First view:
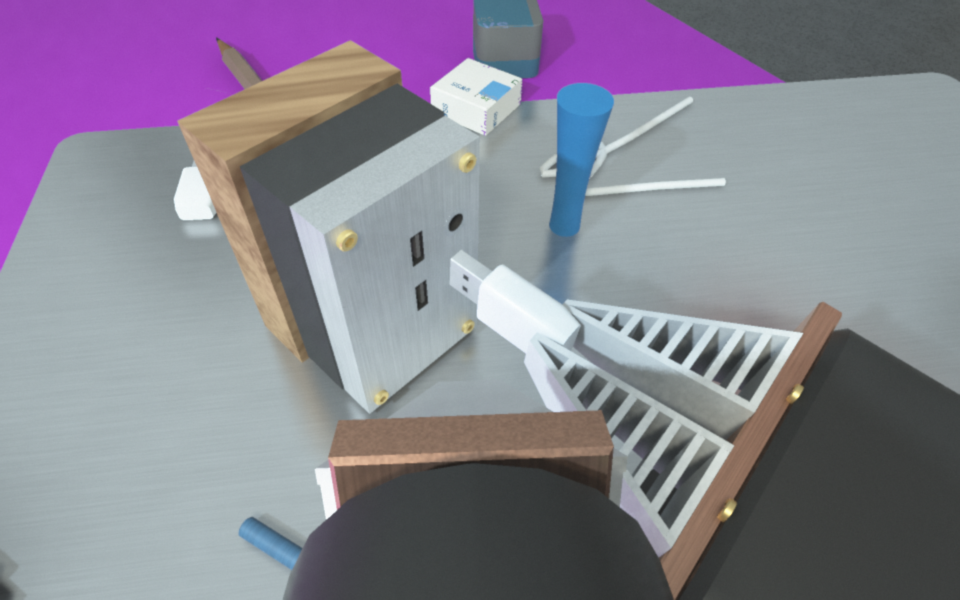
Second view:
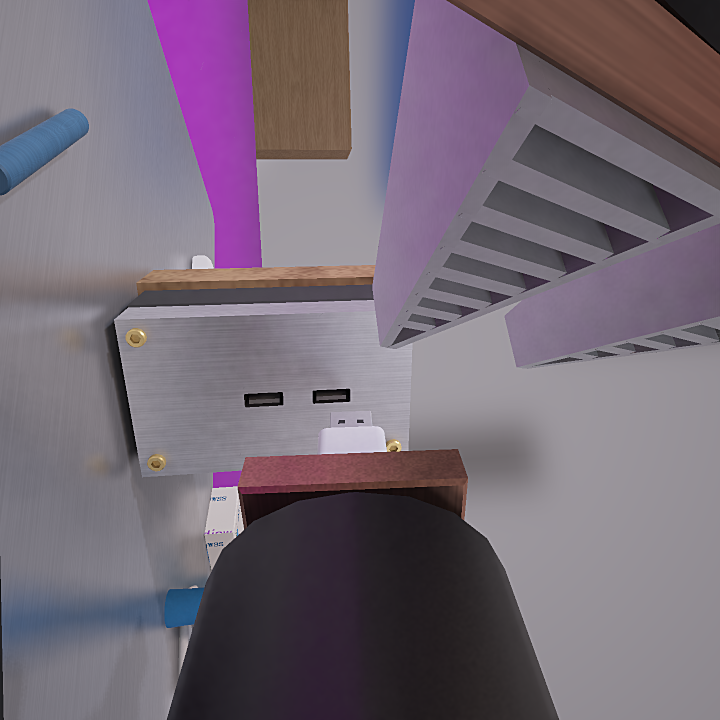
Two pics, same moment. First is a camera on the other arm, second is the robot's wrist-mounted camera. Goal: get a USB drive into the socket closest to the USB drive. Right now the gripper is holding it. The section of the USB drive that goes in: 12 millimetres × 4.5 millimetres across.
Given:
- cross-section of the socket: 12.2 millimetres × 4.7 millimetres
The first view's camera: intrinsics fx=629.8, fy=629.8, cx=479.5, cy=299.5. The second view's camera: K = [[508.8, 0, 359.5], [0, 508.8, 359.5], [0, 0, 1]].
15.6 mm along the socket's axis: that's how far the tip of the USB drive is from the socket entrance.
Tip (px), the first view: [454, 267]
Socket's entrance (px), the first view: [417, 249]
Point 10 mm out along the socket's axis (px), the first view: [441, 267]
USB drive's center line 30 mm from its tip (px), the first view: [542, 329]
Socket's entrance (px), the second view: [331, 396]
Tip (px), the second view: [350, 417]
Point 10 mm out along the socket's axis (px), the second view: [333, 409]
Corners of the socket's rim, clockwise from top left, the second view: [312, 390], [350, 388], [350, 401], [312, 403]
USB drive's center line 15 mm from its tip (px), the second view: [351, 447]
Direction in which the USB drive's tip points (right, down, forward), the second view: [-0.03, -0.44, 0.90]
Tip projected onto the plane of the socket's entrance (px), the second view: [345, 395]
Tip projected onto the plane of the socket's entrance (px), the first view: [416, 238]
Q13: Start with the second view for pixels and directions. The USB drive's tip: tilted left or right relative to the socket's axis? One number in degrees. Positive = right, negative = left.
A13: 6
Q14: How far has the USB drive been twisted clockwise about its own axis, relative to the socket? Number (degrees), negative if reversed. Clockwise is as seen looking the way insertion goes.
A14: -2
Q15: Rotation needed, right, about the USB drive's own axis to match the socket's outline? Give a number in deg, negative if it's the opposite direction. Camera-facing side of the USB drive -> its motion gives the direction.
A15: 2
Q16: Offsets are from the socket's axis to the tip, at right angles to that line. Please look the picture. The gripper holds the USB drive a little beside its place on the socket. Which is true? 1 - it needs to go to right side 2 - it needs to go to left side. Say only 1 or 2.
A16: 2
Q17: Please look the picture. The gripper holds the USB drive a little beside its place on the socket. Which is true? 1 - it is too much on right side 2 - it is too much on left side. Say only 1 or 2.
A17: 1
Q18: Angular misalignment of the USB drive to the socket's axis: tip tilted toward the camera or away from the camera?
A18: Toward
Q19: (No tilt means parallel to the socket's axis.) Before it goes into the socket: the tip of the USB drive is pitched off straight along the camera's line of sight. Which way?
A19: Toward the lens
